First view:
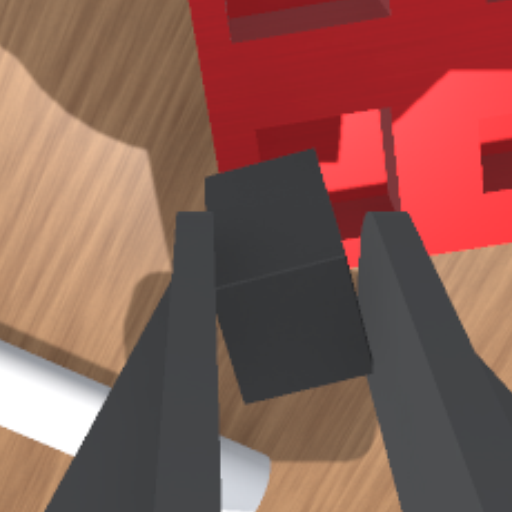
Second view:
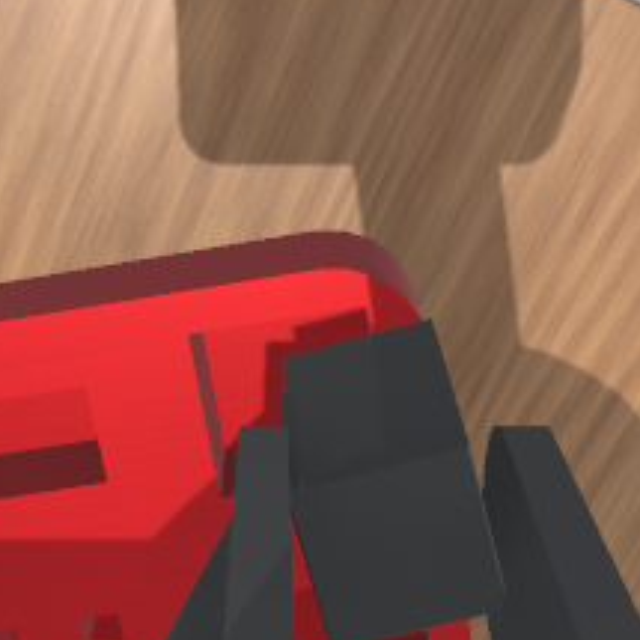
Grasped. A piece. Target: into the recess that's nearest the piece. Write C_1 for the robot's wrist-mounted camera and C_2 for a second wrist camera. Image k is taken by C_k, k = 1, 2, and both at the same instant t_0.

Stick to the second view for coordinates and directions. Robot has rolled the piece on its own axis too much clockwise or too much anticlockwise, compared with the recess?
anticlockwise
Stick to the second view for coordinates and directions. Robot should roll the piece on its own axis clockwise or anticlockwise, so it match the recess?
clockwise
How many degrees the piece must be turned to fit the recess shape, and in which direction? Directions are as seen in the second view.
6° clockwise
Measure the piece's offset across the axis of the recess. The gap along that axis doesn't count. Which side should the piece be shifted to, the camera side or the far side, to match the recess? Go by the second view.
The far side, 1.5 mm.
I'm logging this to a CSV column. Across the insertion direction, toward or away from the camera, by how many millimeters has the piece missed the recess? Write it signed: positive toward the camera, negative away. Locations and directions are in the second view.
1.5
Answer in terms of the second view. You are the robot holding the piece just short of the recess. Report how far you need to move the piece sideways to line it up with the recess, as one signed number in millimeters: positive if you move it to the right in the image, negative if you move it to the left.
-10.1 mm
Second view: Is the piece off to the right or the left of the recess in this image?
The right
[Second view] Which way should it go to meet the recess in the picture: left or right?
Left
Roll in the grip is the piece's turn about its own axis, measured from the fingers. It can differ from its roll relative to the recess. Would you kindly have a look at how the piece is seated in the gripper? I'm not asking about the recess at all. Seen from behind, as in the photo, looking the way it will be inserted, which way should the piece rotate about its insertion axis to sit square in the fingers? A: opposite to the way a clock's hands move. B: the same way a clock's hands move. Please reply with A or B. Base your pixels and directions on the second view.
B
